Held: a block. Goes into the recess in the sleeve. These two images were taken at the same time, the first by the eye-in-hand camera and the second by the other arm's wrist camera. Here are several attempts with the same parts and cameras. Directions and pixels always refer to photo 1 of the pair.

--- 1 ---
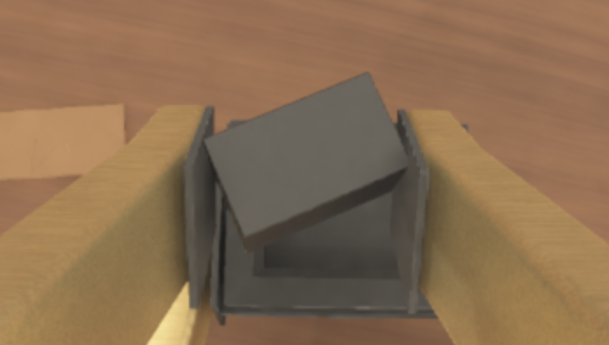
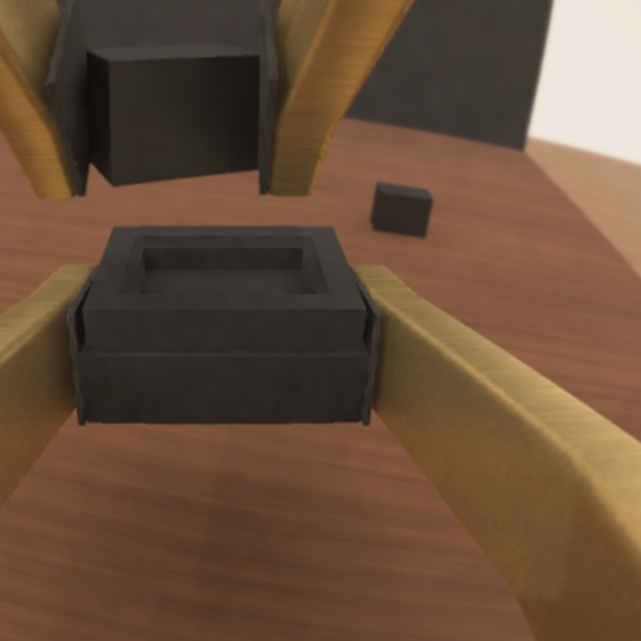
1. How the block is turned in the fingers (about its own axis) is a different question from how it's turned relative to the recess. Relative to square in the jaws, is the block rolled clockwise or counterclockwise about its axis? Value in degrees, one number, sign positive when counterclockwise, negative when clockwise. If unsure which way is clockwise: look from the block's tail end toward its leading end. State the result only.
25
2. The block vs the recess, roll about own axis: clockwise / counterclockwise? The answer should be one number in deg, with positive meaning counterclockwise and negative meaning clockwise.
25
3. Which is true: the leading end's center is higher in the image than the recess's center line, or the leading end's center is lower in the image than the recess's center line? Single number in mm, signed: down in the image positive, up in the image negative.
-2.5
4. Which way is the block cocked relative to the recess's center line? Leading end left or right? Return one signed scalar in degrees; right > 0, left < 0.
-2
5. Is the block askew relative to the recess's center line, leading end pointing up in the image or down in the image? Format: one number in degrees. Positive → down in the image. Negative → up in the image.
0
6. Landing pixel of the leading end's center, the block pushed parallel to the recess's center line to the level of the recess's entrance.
(300, 199)

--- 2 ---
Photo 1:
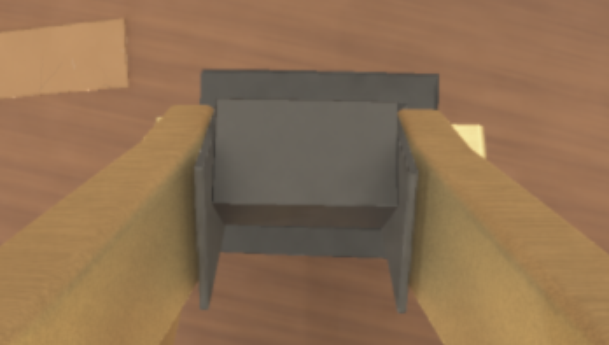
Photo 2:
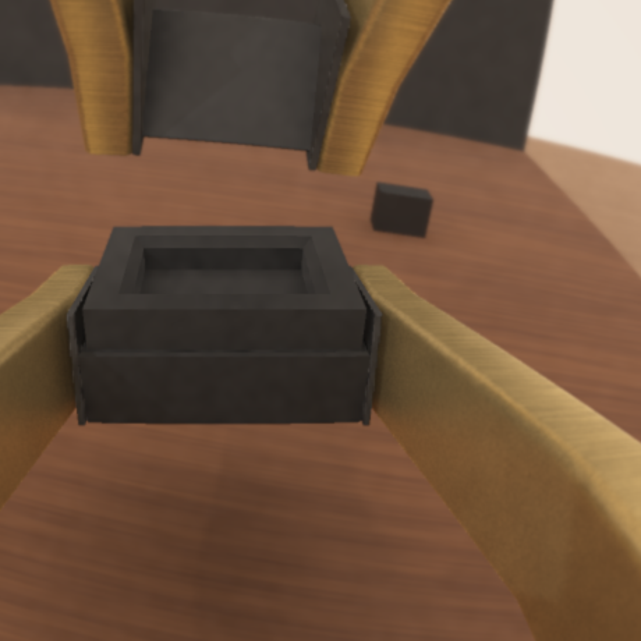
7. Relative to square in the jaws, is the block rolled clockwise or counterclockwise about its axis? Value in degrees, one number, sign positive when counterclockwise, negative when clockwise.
0
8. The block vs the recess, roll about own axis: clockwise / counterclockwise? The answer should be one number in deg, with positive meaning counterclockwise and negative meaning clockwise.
1
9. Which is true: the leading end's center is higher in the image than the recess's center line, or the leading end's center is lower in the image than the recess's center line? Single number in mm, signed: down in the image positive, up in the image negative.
2.3
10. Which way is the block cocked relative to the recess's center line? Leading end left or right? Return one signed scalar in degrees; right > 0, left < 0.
-5
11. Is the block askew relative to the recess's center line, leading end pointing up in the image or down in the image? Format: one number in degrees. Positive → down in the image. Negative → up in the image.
14
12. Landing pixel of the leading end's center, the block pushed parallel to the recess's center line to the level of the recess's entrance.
(314, 175)

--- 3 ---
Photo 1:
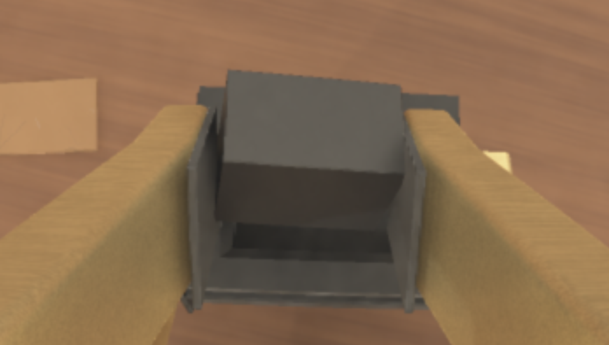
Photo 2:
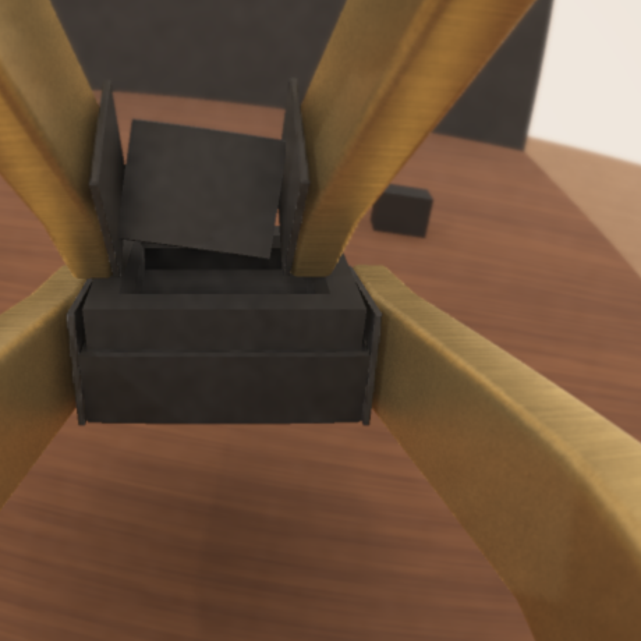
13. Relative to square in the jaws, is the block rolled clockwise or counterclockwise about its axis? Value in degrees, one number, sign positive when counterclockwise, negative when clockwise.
1
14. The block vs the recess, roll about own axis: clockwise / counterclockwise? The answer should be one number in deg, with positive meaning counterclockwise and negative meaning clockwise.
1
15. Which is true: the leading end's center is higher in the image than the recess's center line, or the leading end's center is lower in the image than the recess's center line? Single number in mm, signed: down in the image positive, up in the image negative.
0.0
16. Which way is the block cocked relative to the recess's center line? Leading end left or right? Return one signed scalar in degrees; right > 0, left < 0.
-9
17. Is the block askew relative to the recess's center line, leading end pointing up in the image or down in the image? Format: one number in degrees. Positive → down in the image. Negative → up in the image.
15
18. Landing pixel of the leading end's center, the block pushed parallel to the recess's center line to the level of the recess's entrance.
(294, 188)

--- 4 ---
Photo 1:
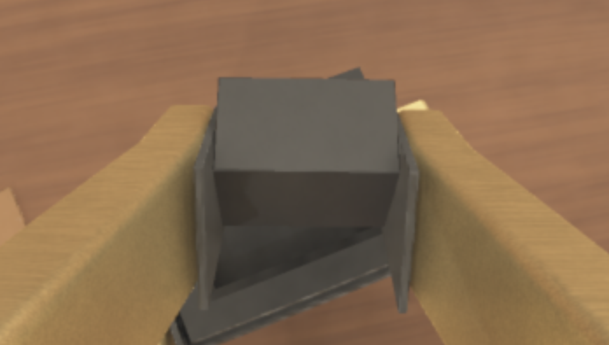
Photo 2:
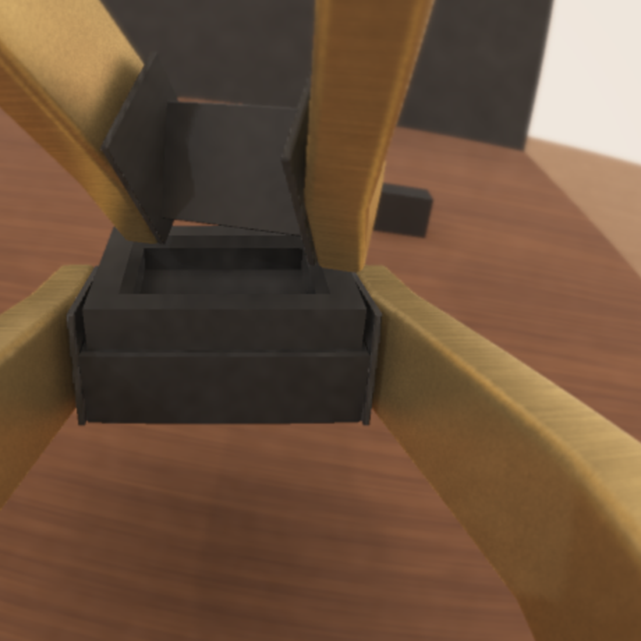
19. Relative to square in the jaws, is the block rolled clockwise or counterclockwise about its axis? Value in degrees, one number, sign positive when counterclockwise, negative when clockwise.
1
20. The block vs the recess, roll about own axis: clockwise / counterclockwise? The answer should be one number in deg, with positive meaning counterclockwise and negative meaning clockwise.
-23
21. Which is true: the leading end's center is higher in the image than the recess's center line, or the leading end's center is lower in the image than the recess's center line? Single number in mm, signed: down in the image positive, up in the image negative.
-1.0
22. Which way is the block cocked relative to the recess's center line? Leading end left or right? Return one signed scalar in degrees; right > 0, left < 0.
1
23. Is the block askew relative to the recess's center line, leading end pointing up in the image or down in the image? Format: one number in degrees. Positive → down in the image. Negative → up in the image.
13
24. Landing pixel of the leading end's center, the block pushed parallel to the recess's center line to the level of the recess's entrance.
(301, 194)

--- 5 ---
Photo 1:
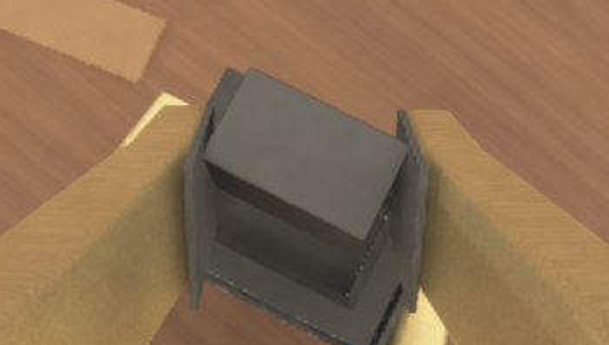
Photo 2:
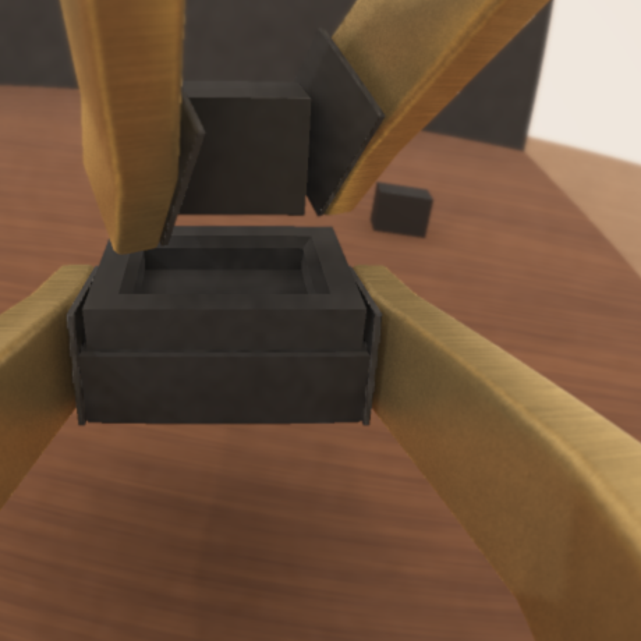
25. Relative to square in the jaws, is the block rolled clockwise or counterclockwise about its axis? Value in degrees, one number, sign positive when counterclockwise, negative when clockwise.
-26
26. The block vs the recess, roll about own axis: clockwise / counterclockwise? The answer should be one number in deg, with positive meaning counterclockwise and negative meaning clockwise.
0
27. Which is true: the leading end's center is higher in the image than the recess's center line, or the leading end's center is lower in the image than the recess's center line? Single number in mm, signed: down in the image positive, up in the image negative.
-2.1
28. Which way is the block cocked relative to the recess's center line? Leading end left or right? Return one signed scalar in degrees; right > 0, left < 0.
0
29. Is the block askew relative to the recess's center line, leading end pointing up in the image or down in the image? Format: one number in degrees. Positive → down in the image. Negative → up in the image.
0
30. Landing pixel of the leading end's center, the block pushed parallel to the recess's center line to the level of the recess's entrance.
(303, 193)

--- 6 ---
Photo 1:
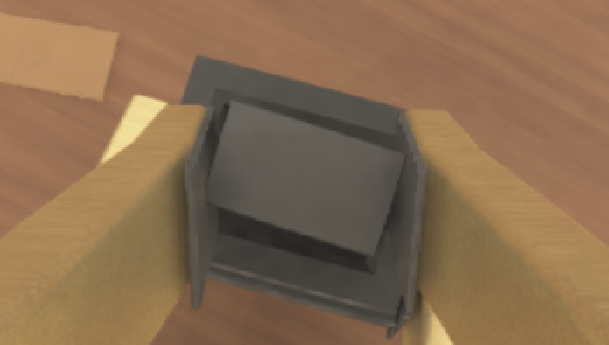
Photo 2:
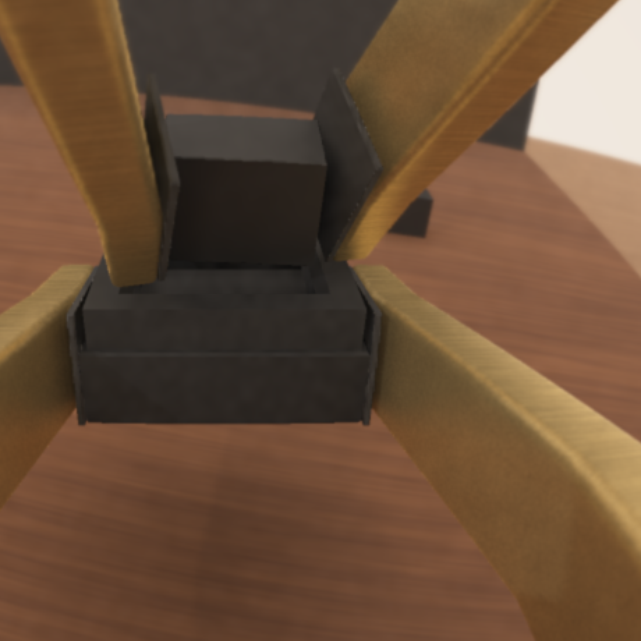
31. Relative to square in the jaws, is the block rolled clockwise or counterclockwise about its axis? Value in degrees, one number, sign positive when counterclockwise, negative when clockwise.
-17
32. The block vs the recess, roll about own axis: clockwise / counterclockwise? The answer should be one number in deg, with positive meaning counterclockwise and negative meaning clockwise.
-2
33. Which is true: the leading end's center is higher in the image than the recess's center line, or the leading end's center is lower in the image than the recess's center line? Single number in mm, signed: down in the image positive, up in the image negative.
0.8
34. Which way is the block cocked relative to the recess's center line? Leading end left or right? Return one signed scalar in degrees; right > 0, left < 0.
3
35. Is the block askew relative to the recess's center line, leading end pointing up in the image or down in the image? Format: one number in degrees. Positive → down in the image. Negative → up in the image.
-13
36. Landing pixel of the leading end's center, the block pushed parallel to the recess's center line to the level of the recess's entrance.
(306, 183)
